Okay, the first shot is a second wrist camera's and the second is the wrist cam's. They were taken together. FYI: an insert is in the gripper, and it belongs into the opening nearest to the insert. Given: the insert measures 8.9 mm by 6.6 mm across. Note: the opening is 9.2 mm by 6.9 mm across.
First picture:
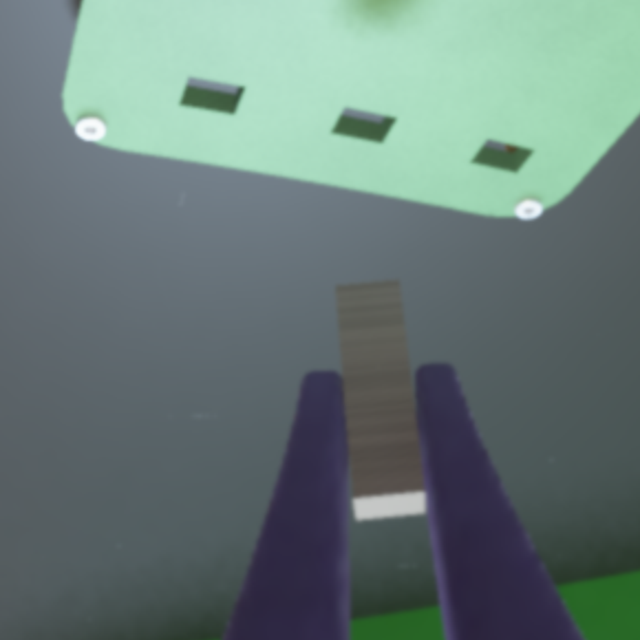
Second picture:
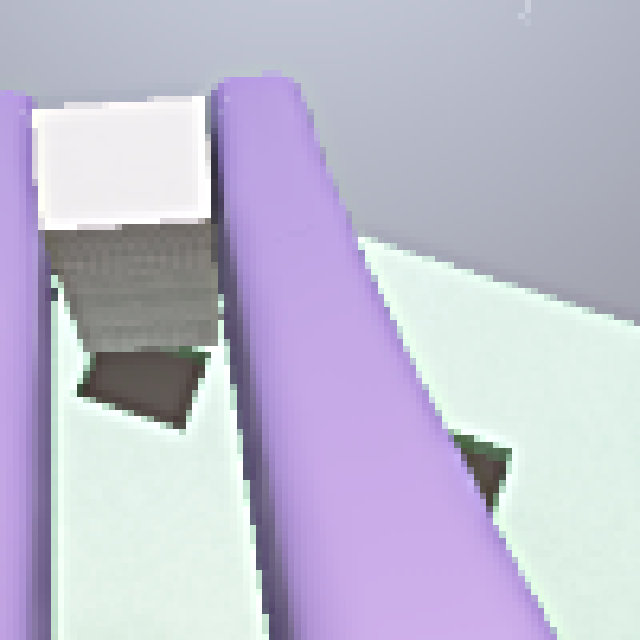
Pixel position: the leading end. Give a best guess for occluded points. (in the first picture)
[368, 296]
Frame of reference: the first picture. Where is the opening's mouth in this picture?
[363, 125]
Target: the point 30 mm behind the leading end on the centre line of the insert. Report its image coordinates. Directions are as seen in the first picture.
[388, 489]
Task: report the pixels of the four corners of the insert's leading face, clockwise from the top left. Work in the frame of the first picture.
[335, 285], [399, 279], [400, 306], [338, 312]
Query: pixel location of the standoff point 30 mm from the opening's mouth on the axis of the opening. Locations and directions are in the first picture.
[372, 279]
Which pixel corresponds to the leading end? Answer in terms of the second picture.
[149, 299]
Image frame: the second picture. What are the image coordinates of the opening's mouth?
[143, 374]
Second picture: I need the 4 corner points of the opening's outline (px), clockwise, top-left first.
[102, 317], [211, 352], [184, 431], [74, 396]
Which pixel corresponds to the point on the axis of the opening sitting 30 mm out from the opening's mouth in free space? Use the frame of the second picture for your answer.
[135, 263]
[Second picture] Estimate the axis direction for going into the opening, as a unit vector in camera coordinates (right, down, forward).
[-0.05, 0.30, 0.95]
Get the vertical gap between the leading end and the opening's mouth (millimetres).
35 mm
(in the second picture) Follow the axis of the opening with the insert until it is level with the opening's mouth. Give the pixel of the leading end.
[155, 424]
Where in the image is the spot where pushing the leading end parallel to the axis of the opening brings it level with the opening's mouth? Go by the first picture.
[358, 108]
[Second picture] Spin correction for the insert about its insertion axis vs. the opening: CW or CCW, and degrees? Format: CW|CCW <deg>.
CW 22.8
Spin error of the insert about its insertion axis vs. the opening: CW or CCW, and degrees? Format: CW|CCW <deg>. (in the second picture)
CCW 22.8
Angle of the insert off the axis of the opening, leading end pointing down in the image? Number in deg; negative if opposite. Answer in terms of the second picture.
-3.6
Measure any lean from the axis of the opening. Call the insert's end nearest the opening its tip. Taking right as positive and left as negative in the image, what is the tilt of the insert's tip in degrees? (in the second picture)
1.6°
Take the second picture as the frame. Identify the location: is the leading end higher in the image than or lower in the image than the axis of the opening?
Lower
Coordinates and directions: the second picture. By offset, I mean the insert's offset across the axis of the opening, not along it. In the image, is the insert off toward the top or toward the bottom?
Bottom
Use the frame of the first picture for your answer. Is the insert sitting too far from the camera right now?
No
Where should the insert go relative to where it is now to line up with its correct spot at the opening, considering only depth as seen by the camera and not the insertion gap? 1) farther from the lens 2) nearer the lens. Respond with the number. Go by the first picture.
1
